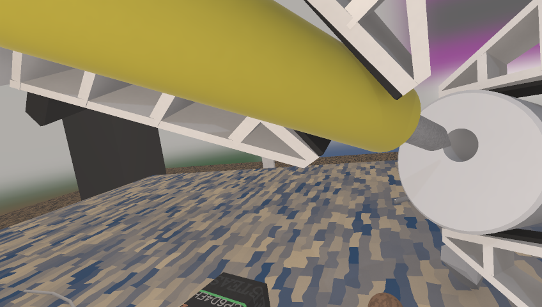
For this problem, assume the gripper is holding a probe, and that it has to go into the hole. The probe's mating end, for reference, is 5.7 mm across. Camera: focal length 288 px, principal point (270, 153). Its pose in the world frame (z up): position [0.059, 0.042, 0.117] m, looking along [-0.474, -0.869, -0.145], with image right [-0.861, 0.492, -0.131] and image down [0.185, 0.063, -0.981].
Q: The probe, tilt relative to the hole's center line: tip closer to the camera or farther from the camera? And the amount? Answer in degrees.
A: farther, 8 deg
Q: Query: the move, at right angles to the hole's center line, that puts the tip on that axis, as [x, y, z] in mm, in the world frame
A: [0.0, 0.4, 0.1]
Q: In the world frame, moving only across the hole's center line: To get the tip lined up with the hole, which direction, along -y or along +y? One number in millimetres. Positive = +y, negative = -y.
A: +0.4
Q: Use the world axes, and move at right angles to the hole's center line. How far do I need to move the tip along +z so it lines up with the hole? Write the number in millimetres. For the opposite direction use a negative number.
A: +0.1
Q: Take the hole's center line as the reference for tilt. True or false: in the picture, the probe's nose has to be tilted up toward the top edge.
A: True
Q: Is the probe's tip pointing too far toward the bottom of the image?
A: Yes
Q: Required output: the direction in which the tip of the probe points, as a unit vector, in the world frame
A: [-0.93, -0.14, -0.34]
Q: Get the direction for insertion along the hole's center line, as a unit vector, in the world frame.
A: [-0.98, 0.00, -0.22]
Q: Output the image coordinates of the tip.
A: (449, 144)
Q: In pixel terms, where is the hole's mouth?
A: (459, 145)
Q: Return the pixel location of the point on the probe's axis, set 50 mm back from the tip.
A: (286, 74)
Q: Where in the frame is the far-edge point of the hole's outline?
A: (442, 143)
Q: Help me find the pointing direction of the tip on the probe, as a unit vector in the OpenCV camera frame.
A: [0.78, 0.15, 0.61]
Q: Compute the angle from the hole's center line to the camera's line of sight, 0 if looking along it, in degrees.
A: 27 deg
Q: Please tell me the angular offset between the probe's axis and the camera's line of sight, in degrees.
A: 23 deg
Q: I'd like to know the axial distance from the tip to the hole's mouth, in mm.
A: 3.7 mm
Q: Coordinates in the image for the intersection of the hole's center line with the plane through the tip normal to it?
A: (450, 144)
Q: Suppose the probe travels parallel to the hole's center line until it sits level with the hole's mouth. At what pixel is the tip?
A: (457, 145)
